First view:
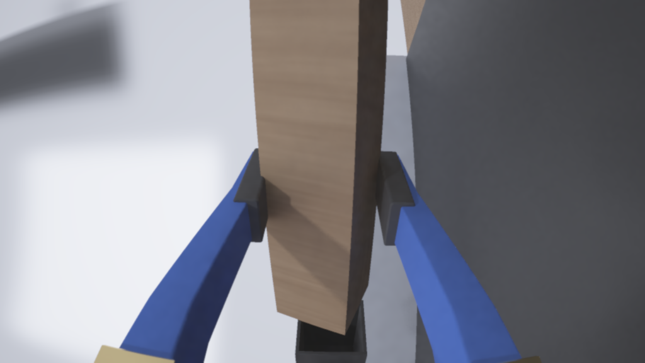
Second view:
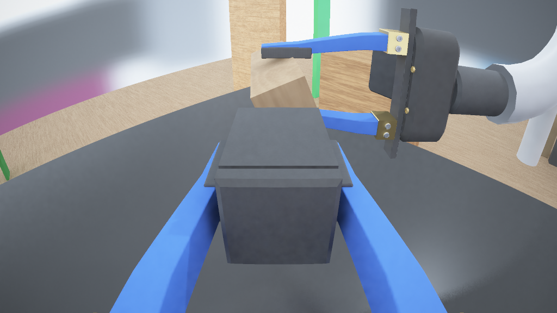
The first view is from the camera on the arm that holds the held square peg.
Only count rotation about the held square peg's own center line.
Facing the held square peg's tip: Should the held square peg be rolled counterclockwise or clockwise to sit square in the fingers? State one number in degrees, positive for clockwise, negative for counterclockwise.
22

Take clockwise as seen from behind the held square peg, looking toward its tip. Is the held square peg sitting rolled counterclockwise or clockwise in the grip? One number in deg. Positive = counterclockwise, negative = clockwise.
-22

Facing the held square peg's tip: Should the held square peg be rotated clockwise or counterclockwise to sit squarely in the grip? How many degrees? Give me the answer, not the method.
22° clockwise

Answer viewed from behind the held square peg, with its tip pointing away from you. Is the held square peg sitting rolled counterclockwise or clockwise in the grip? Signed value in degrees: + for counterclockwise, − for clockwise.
-22
